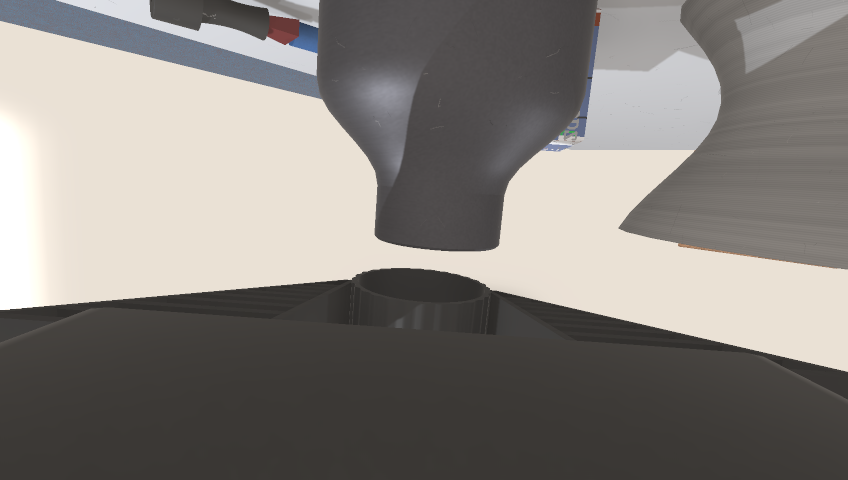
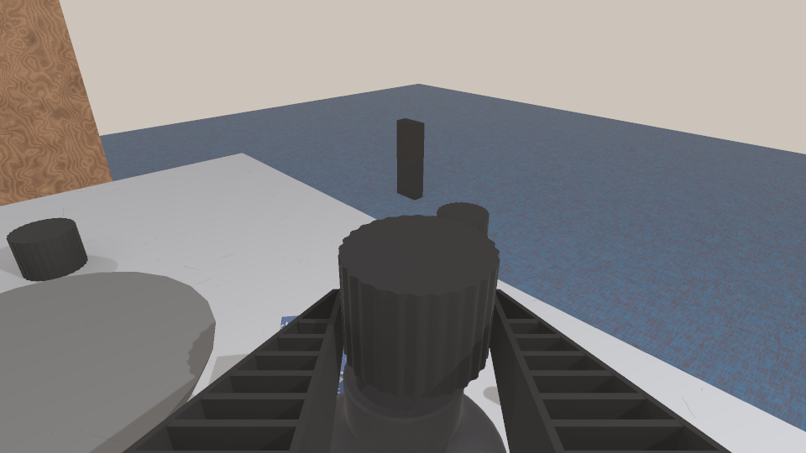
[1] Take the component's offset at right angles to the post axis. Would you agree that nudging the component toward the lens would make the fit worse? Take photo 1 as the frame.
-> Yes
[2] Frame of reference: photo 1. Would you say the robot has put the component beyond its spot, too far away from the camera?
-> No
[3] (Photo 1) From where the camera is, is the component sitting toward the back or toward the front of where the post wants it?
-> front
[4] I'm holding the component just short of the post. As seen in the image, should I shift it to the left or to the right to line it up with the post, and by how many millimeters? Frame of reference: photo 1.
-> To the right, 3.3 mm
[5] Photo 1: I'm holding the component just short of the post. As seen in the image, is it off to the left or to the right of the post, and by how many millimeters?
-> To the left, 3.3 mm
